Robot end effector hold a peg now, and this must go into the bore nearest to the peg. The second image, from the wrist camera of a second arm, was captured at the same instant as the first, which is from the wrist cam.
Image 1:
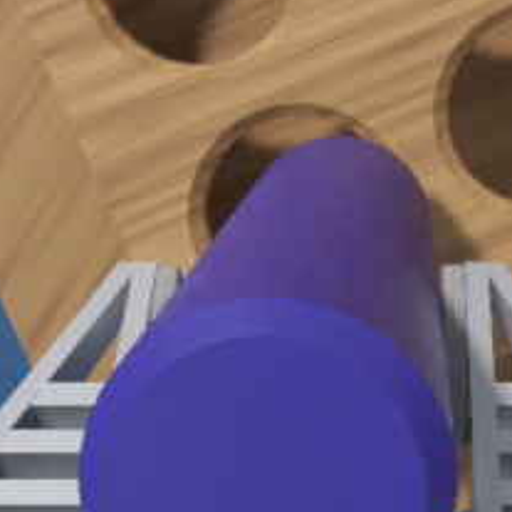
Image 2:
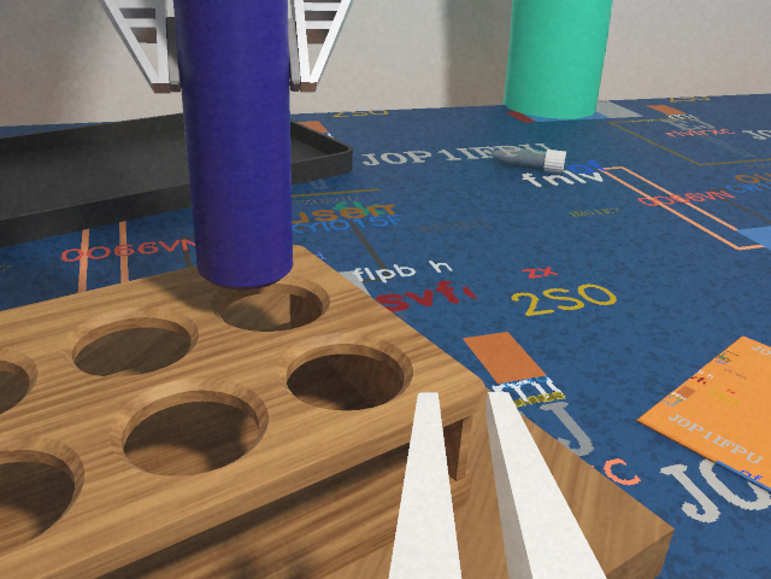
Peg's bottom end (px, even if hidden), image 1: (340, 224)
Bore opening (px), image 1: (299, 214)
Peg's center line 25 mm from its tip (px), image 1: (328, 266)
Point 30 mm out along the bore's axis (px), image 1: (277, 261)
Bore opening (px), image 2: (271, 300)
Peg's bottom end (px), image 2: (246, 271)
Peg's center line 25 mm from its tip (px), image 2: (241, 180)
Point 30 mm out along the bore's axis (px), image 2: (267, 196)
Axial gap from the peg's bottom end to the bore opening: 9.5 mm
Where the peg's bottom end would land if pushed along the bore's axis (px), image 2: (247, 303)
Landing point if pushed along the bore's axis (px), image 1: (343, 212)

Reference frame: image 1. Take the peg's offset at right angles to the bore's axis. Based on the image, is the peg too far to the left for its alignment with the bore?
No

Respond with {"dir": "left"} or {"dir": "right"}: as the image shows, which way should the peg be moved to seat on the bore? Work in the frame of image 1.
{"dir": "left"}
